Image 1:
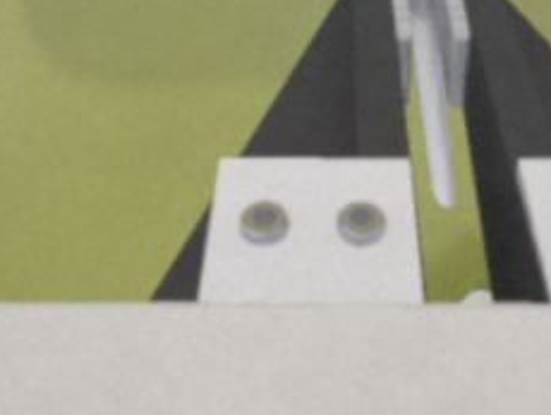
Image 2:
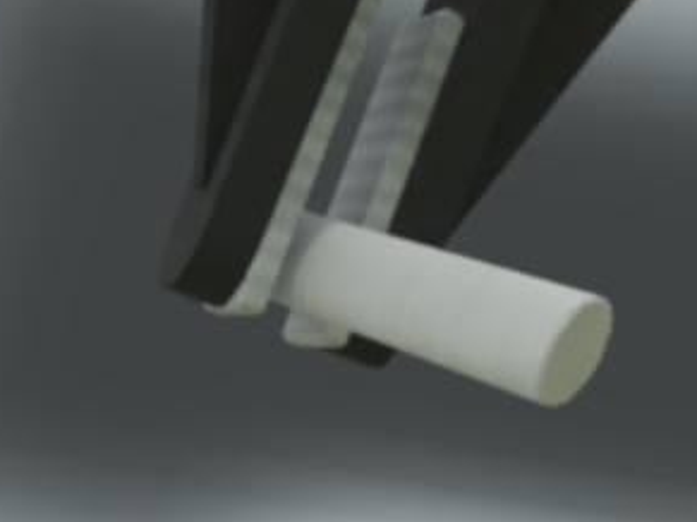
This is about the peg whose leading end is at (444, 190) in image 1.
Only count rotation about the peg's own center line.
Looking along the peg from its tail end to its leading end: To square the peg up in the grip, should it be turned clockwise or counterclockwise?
clockwise
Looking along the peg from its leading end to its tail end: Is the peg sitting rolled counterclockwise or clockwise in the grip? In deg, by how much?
clockwise, 9°
